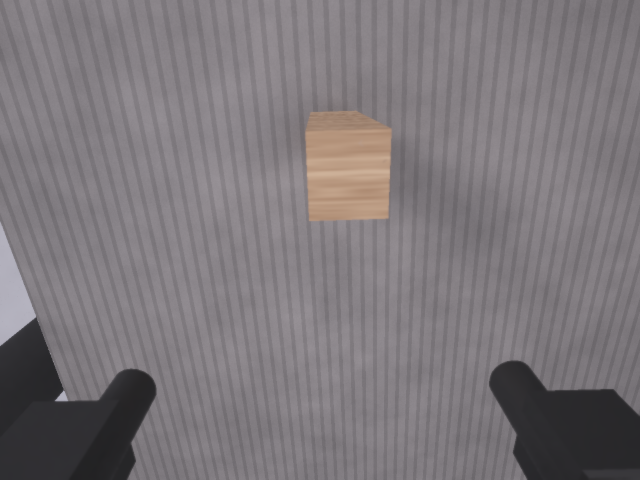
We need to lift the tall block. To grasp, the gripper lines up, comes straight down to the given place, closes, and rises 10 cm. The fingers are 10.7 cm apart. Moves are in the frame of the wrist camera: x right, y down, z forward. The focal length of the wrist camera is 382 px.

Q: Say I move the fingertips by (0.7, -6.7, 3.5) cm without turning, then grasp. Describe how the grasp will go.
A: It's held firmly, and lifts cleanly.

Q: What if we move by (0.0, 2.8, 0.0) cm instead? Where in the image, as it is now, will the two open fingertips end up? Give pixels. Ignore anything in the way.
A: (157, 469) and (487, 462)

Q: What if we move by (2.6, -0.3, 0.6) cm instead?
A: (242, 368) and (557, 361)

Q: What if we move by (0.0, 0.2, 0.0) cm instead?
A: (157, 390) and (487, 383)

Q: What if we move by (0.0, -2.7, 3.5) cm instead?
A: (193, 285) and (450, 280)

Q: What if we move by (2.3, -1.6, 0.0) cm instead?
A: (230, 333) and (559, 326)

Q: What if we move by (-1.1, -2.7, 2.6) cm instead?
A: (158, 289) and (431, 283)

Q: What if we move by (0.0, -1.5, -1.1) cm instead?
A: (142, 347) and (503, 339)

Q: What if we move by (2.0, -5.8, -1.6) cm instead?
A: (204, 199) and (582, 191)
